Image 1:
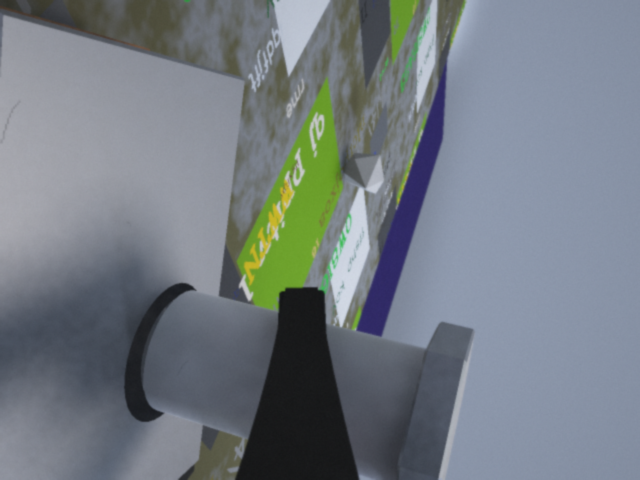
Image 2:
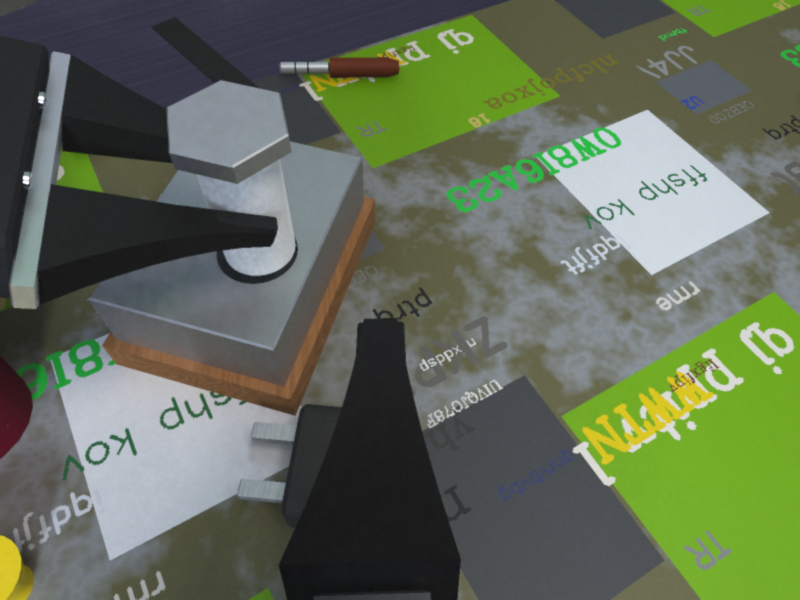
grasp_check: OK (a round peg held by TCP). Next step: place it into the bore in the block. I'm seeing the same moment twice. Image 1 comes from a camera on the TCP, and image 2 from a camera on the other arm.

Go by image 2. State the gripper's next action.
It's lined up and straight, so slide it straight in.
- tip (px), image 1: [171, 347]
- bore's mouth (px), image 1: [168, 351]
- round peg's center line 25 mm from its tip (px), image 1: [274, 376]
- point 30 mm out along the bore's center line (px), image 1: [292, 387]
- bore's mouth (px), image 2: [257, 251]
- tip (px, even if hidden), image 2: [260, 250]
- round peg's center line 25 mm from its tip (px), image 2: [249, 206]
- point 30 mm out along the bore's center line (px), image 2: [243, 197]
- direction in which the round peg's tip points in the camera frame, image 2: [-0.03, 0.55, 0.83]
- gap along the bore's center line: 0 mm
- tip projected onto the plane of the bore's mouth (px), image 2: [260, 250]
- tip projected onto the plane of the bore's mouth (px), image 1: [171, 347]
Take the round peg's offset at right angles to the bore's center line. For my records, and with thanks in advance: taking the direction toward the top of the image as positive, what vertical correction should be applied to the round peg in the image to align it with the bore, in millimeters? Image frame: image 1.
-1 mm
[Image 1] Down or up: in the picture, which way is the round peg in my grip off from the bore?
up
